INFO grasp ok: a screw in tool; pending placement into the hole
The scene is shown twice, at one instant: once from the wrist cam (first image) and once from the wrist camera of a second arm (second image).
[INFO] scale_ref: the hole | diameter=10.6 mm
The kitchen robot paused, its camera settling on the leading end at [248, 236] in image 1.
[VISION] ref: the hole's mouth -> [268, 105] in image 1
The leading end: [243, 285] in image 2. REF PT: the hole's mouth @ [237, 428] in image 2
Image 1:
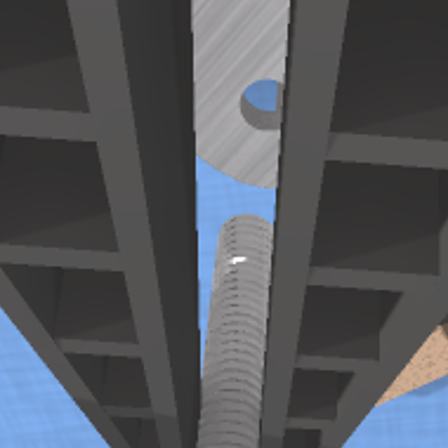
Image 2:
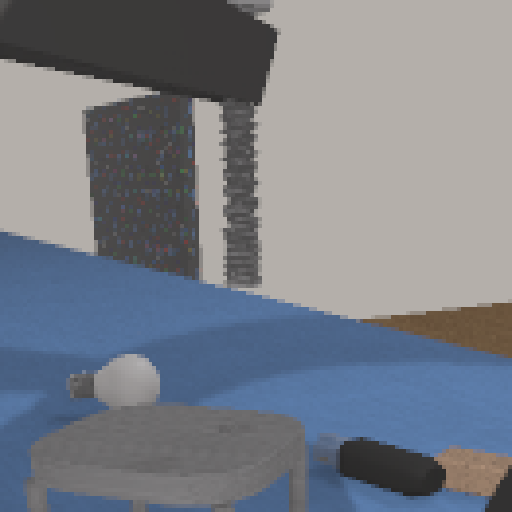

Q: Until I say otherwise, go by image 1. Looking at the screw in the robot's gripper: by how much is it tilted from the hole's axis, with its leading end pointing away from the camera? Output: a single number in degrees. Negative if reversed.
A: 0
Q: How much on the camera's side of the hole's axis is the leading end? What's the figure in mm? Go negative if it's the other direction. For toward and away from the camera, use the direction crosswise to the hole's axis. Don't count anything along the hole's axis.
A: -3
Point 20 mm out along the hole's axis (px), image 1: [263, 167]
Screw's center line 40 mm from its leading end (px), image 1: [231, 413]
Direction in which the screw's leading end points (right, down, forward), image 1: [0.02, -0.76, 0.65]
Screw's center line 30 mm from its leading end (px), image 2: [239, 152]
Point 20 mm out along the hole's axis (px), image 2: [234, 352]
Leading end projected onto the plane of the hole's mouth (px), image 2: [247, 429]
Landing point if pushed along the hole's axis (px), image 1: [258, 117]
